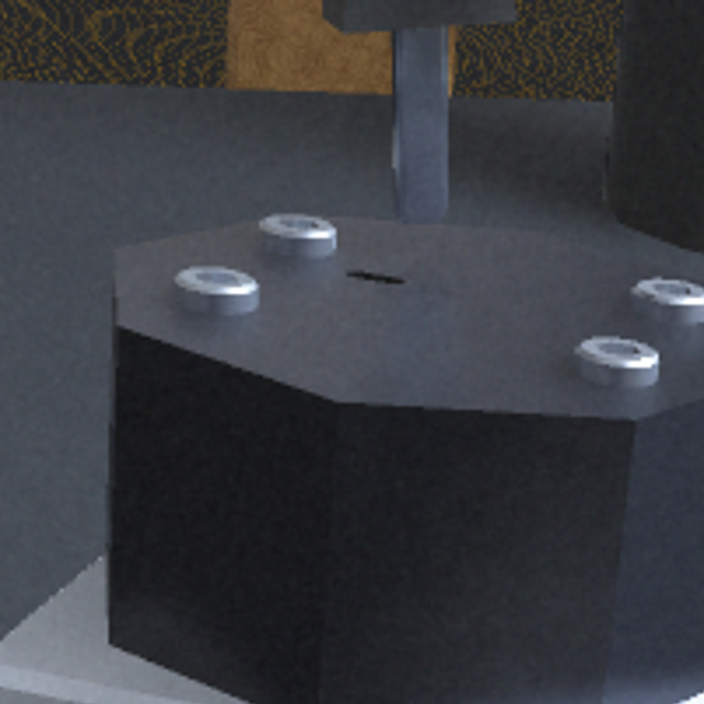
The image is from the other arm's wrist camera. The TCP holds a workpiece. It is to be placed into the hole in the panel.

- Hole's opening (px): (374, 277)
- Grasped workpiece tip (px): (421, 221)
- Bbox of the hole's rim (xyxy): [344, 271, 405, 284]
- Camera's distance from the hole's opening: 19.3 cm
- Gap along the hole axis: 2 mm
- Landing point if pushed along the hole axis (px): (419, 249)
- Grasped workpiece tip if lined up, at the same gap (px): (376, 248)

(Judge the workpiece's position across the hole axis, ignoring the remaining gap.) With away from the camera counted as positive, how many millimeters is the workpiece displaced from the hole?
8 mm

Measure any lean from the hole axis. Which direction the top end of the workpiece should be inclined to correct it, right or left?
It should be inclined to the right.

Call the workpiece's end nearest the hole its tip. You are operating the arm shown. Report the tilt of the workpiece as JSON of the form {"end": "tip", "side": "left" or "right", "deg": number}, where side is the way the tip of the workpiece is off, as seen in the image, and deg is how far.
{"end": "tip", "side": "right", "deg": 5}

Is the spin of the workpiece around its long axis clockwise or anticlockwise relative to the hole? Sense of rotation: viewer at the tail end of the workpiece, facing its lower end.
Anticlockwise

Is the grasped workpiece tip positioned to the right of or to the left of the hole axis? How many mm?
3 mm right

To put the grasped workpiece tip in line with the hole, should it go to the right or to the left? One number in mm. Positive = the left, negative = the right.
3
